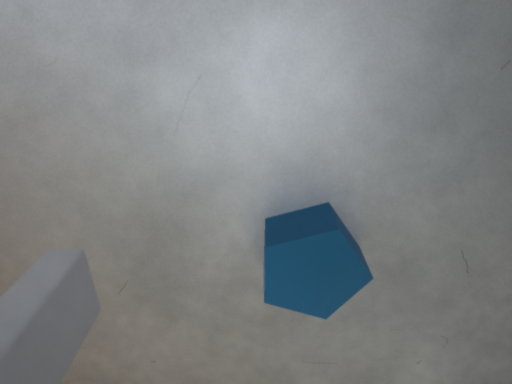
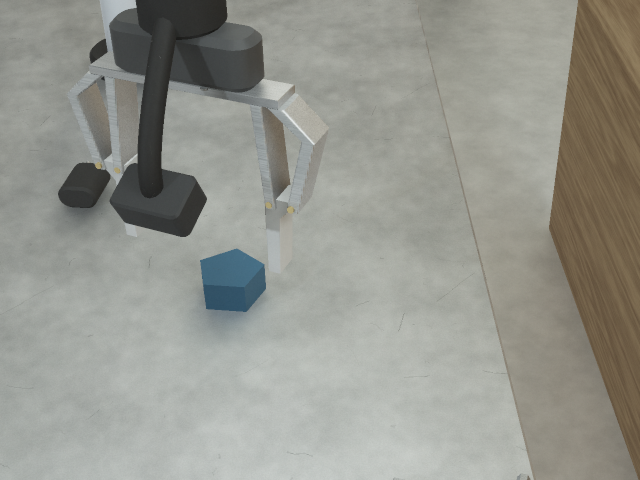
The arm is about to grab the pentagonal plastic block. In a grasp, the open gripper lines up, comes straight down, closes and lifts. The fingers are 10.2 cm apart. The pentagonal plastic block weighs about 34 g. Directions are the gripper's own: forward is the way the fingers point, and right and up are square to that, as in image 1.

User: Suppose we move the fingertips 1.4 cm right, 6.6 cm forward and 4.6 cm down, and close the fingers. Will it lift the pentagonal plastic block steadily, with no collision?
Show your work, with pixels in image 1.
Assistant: Open fingertips: [205, 262] and [424, 261]
Their height above the table: 1.2 cm
Way in: clear.
The fingers overlap it by 1.2 cm from their tips.
Width at the pads: 4.7 cm
Once gripped, the pads press on it head-on.
Weight: about 34 g
Center of mass: [309, 260], 0.2 cm horizontally from the middle of where it's gripped
The pads can hold that.
Answer: Yes.

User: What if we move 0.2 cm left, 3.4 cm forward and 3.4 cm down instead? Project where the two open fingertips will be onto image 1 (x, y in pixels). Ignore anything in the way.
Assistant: [147, 291] and [423, 290]

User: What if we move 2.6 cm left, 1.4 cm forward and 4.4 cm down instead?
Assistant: [63, 355] and [368, 355]

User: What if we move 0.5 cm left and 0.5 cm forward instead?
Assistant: [83, 268] and [489, 266]
